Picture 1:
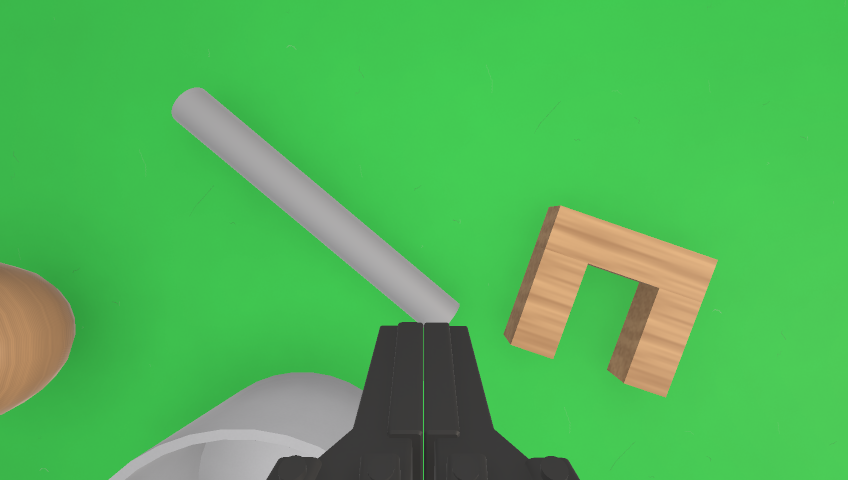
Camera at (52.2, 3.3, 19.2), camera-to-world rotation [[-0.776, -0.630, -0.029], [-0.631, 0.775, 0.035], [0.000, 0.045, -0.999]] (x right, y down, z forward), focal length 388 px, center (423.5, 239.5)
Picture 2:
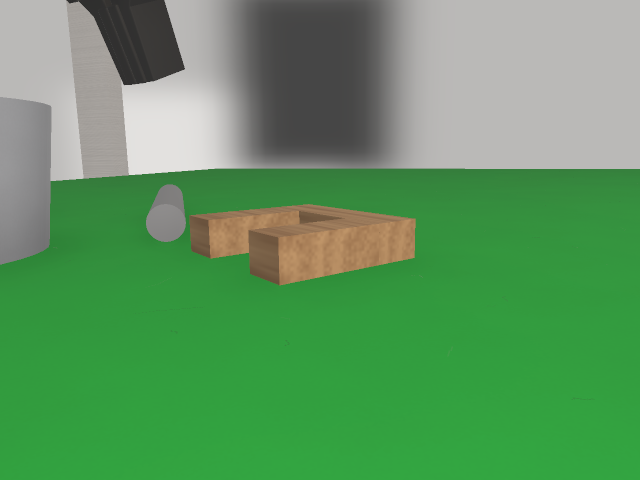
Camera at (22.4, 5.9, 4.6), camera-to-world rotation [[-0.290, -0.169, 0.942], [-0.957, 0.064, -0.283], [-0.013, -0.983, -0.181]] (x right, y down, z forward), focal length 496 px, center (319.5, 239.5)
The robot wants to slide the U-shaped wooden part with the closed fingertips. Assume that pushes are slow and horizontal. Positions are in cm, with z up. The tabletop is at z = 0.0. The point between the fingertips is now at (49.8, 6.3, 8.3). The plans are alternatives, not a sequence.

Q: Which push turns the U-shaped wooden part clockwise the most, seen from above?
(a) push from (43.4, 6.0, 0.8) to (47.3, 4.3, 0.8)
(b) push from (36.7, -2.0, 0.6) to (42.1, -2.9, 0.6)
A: (a)

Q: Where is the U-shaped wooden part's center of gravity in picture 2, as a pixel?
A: (306, 234)
